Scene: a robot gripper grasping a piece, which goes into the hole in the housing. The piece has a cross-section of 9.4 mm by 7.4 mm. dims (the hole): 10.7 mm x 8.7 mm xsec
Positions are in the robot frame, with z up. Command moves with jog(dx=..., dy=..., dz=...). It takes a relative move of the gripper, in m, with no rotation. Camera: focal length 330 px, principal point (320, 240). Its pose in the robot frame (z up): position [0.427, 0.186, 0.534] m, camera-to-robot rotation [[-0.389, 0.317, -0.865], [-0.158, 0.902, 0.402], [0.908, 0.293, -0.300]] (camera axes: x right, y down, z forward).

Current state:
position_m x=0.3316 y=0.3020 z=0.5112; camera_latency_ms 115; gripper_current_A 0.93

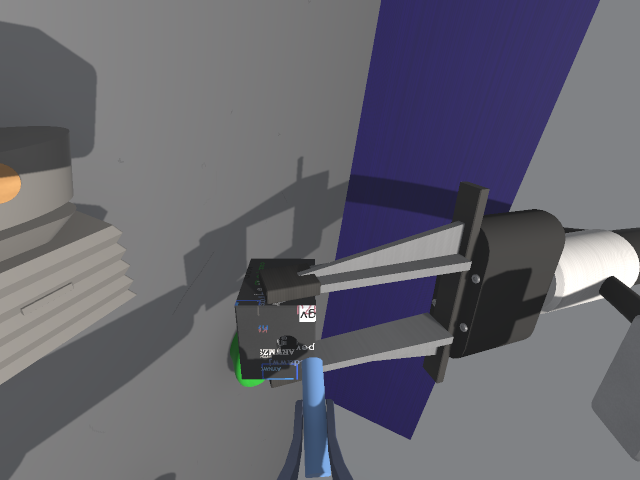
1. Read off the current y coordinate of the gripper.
0.3020
